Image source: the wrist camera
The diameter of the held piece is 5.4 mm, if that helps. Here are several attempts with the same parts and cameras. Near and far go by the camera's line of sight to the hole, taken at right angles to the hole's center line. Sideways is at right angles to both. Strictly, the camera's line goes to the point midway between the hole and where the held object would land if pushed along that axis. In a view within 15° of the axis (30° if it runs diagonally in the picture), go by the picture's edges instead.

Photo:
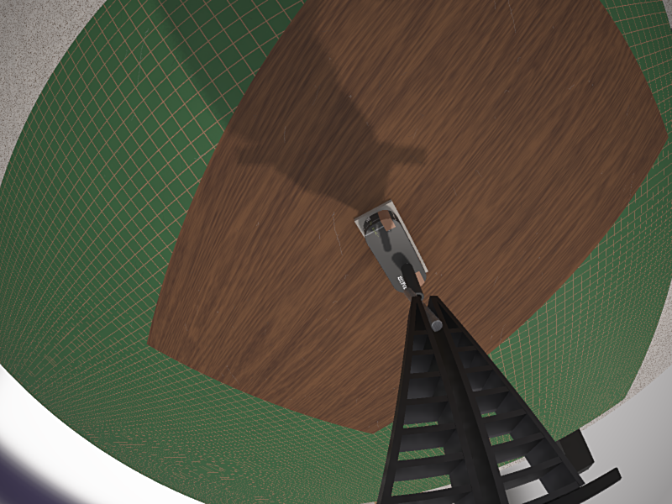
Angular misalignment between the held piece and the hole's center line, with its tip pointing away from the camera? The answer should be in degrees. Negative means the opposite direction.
+20
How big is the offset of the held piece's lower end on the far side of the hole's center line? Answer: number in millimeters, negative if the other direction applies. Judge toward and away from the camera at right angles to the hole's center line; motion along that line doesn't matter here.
-9
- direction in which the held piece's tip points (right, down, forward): [-0.01, -0.15, 0.99]

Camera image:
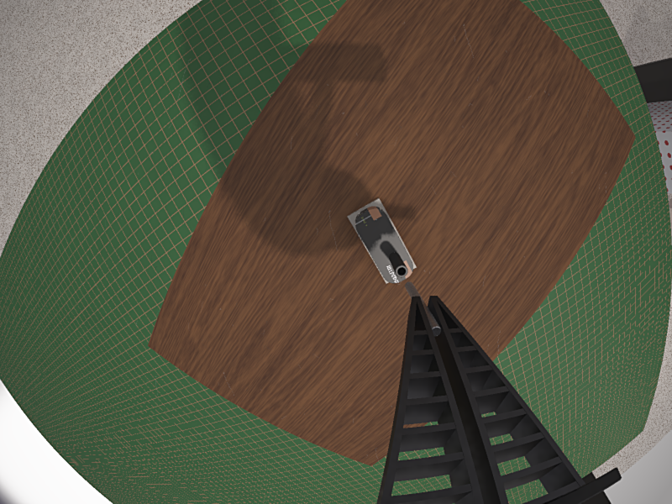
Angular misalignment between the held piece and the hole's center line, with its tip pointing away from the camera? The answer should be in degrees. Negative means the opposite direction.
-1
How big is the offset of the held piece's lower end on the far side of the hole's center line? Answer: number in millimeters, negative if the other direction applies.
0
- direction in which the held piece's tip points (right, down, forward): [0.01, -0.27, 0.96]

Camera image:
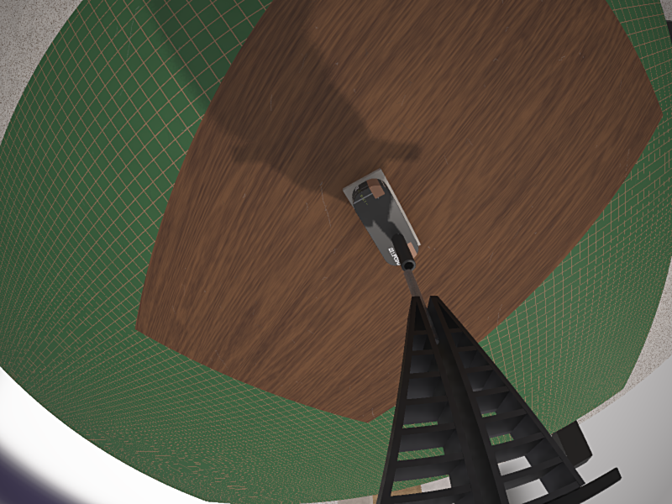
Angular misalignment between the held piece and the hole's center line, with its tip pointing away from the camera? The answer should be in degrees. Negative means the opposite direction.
-1
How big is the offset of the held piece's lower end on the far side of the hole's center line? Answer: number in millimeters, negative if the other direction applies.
+2
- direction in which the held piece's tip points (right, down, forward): [-0.03, -0.52, 0.85]

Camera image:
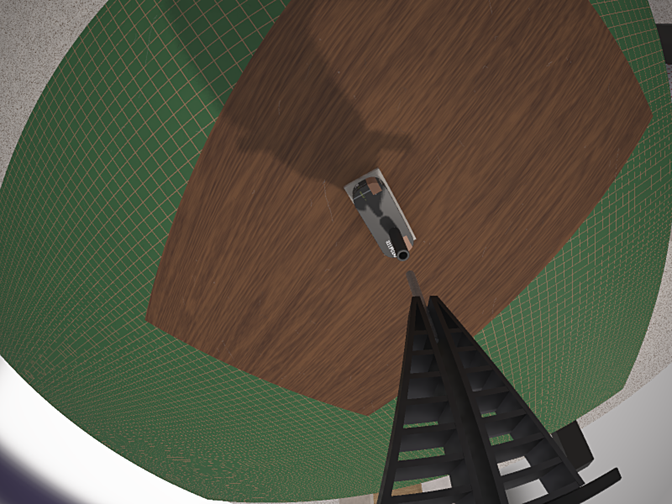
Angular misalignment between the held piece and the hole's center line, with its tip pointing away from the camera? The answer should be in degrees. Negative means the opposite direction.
0
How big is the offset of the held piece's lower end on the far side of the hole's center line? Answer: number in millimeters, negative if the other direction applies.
0
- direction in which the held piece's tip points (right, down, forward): [0.00, -0.50, 0.87]

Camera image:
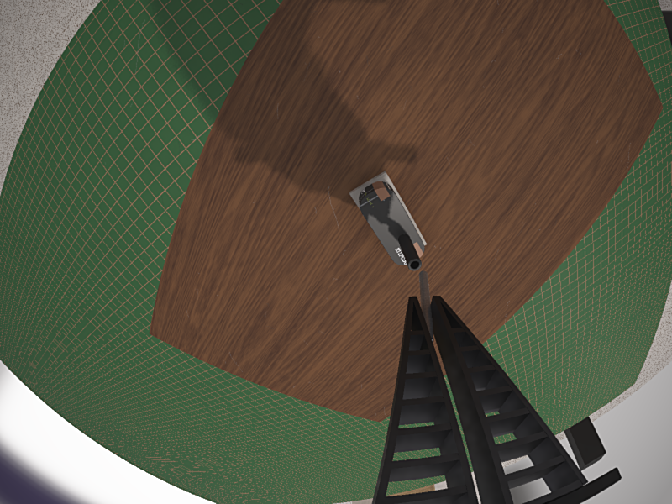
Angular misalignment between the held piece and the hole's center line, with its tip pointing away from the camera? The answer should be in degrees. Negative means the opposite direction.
+5
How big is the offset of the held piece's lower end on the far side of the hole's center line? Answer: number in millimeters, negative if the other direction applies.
+2
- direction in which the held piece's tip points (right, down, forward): [0.19, -0.49, 0.85]

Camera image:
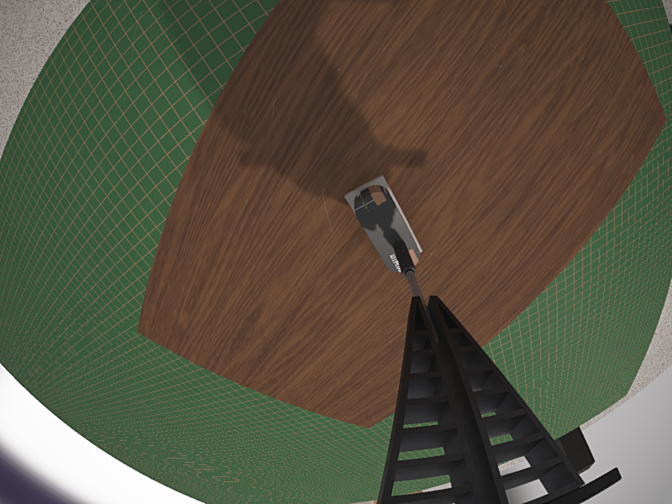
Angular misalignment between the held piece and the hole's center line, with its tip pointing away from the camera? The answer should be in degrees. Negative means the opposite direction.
0
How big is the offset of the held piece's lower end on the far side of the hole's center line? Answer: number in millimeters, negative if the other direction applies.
0
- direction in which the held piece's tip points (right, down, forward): [0.00, -0.50, 0.87]

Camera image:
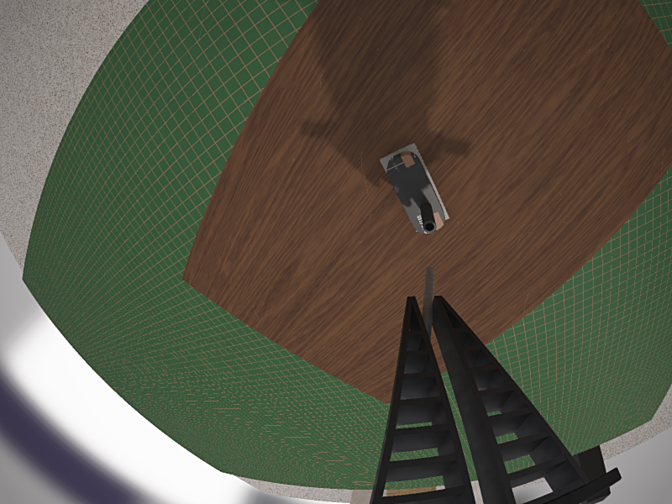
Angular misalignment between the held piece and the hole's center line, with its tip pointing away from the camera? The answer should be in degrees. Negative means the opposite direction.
-4
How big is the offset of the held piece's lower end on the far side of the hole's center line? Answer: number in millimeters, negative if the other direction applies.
+15
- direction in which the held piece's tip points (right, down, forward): [0.27, -0.57, 0.78]

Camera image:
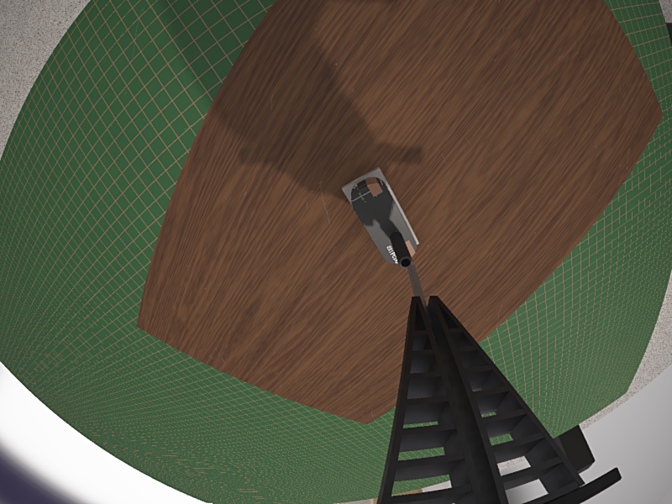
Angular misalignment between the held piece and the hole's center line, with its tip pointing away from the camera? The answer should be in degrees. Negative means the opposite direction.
-7
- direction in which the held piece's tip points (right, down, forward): [0.00, -0.62, 0.79]
